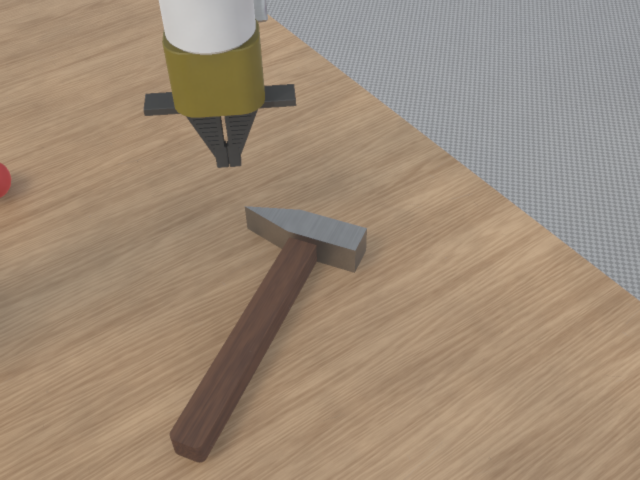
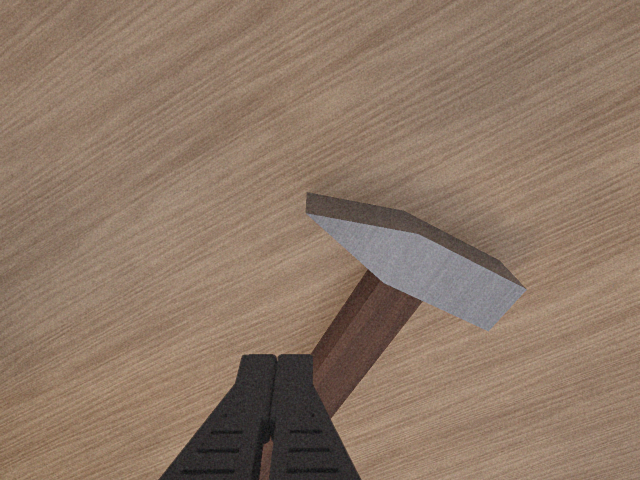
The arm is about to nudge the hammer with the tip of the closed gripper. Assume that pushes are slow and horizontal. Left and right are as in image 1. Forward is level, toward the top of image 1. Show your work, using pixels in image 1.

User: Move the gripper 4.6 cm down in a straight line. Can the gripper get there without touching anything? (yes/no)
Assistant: Path of the gripper's tip: (229, 163) to (235, 207)
Height above the table: 9.0 cm to 4.4 cm
Nothing is in the way.
Answer: yes
